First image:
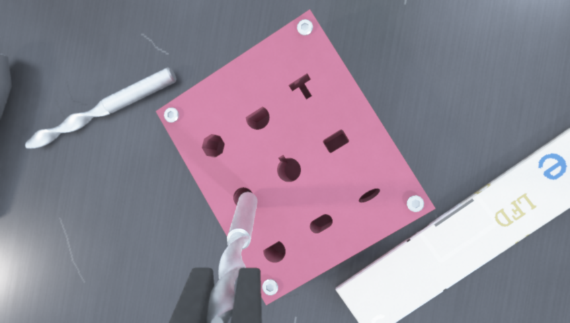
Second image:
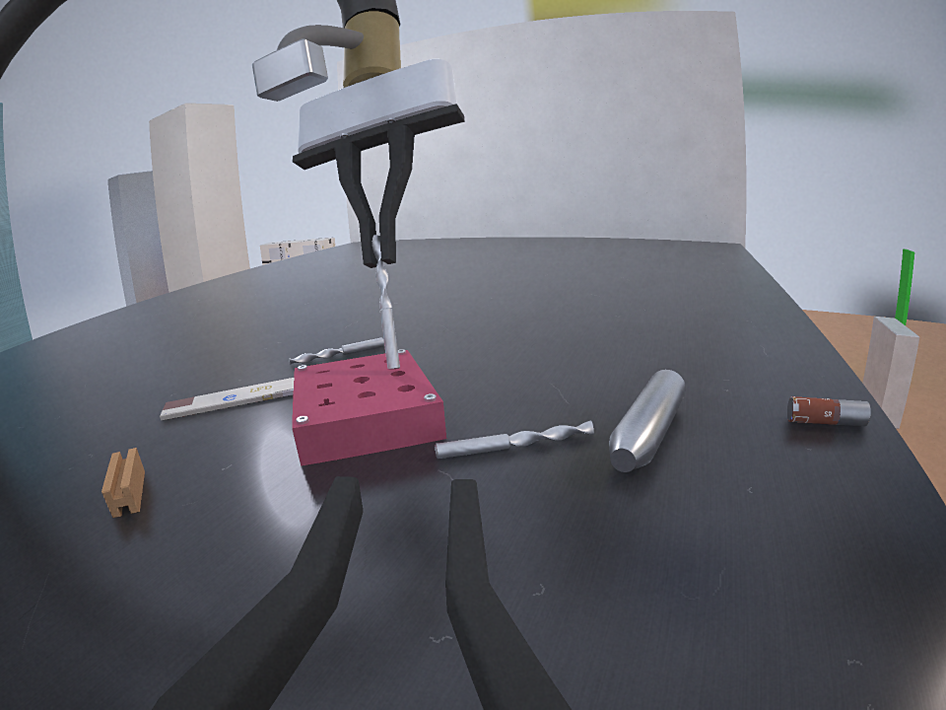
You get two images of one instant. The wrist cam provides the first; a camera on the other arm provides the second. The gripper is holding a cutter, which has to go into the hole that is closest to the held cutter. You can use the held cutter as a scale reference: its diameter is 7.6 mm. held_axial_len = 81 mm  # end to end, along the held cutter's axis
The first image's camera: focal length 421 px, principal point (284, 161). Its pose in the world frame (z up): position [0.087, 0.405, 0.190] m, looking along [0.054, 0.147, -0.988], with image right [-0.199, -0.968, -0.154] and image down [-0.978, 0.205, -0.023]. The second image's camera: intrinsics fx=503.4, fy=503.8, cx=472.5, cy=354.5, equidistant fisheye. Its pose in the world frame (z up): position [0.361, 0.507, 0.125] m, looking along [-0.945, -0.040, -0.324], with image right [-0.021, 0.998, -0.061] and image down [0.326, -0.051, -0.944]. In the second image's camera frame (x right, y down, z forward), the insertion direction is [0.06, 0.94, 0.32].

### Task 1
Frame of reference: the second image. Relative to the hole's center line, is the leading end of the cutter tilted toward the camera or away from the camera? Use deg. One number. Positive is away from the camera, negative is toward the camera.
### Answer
-19
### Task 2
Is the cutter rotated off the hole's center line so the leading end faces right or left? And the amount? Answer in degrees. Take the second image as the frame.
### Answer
Right, 1 degree
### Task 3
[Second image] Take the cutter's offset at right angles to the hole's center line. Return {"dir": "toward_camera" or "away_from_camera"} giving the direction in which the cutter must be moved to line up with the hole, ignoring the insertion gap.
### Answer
{"dir": "toward_camera"}
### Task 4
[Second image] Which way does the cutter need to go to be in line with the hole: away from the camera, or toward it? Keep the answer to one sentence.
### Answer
It needs to go toward the camera.
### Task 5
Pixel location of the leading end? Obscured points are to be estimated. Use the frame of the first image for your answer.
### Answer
(248, 200)
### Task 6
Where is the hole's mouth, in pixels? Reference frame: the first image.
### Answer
(243, 197)
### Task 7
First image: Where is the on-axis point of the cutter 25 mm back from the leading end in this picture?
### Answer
(242, 225)
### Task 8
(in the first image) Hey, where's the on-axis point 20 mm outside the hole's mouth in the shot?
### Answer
(229, 201)
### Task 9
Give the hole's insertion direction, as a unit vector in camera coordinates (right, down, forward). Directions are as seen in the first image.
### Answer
[0.15, 0.02, 0.99]
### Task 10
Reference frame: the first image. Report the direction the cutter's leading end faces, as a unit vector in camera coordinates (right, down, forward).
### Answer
[0.00, -0.26, 0.97]
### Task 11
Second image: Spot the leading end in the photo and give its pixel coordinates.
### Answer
(394, 369)
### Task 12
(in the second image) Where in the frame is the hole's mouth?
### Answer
(398, 373)
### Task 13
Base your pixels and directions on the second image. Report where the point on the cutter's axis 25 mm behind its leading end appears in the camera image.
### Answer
(388, 327)
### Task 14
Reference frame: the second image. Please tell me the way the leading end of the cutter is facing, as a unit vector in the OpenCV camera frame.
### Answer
[0.14, 0.99, 0.01]
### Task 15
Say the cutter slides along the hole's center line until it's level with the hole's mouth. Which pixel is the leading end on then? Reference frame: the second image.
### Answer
(394, 372)
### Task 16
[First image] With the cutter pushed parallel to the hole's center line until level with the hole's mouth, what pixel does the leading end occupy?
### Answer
(249, 200)
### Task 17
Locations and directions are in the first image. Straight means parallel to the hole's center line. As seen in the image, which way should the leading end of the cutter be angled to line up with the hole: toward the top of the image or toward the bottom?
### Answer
bottom
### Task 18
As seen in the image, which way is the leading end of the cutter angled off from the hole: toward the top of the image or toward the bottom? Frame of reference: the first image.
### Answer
top
